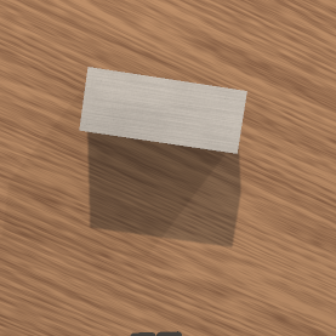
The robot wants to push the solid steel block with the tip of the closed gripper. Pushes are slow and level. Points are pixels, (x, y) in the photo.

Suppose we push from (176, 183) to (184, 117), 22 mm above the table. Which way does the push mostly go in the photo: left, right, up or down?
up

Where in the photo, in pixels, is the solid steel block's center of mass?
(162, 111)

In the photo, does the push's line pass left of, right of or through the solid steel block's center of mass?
Right of it

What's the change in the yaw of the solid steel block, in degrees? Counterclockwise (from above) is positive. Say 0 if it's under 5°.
21
